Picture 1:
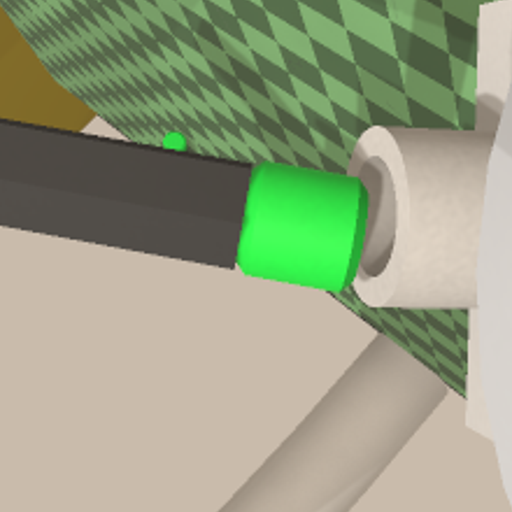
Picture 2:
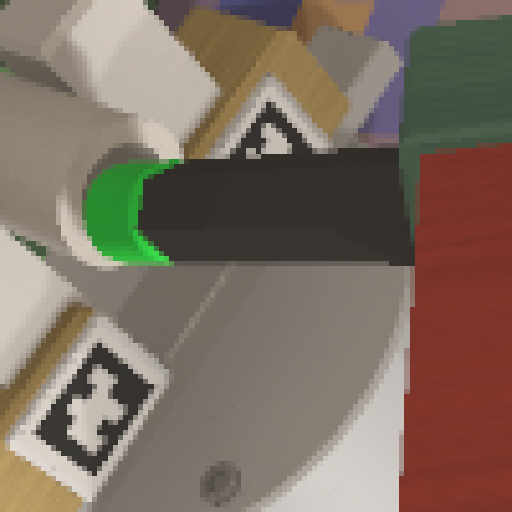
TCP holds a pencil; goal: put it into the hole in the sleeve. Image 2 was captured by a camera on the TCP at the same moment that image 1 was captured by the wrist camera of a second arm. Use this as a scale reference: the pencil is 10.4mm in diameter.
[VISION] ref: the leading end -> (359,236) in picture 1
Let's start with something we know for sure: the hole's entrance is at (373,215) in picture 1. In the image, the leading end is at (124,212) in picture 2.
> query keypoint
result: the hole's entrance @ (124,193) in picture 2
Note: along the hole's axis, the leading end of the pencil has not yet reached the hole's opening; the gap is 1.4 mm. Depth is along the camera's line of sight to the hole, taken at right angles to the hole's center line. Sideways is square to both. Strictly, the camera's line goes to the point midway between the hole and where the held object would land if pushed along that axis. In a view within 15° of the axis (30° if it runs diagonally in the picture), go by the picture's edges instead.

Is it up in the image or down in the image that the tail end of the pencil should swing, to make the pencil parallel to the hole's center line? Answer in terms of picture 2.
down

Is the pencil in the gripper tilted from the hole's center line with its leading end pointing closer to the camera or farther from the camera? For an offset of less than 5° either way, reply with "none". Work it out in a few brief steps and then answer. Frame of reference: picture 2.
Leading end at (124,212)
30 mm back along its center line: (298,207)
If it were straight, that would be at (325,289)
The difference has a component of 45.6 px closer to the camera
At about 7.24 px/mm, that's 45.6 / 7.24 = 6.3 mm
Its tail end leans asin(6.3 / 30) = 12° that way, so its leading end points farther from the camera
So: farther

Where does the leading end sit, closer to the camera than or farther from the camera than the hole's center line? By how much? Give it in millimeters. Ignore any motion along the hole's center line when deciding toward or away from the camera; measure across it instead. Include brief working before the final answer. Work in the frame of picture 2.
Picture 2: leading end at (124,212), hole at (124,193)
Picture 1: leading end at (359,236), hole at (373,215)
Let g be the gap along the axis, d the offset away from picture 2's camera, and s the offset downward in picture 2
s ≈ 1.9 mm
In picture 2 it looks 0.7 mm out along the axis: 0.66 g + 0.75 d - 0.01 s = 0.7
In picture 1 it looks 1.2 mm out along the axis: 0.93 g - 0.36 d - 0.08 s = 1.2
Solving: g = 1.4 mm, d = -0.2 mm
So: closer, 0.2 mm

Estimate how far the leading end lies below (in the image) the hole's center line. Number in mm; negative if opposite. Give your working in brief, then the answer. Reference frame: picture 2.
Leading end at (124,212), hole at (124,193)
Gap along the axis ≈ 1.4 mm
Pushed straight in, it lands at (115,209)
Its miss has a component of 18.3 px down in the image
Scale that way ≈ 9.7 px/mm
Offset = 18.3 / 9.7 = 1.9 mm
So: 1.9
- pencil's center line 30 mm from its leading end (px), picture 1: (33,176)
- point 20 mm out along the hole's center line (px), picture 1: (154,208)
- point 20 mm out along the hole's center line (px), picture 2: (253,240)
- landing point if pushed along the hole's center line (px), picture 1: (373,237)

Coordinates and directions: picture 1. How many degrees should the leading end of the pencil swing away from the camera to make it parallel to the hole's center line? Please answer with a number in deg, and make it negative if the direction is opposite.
15

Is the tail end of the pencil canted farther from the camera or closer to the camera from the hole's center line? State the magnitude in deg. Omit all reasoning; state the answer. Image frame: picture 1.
farther, 15°
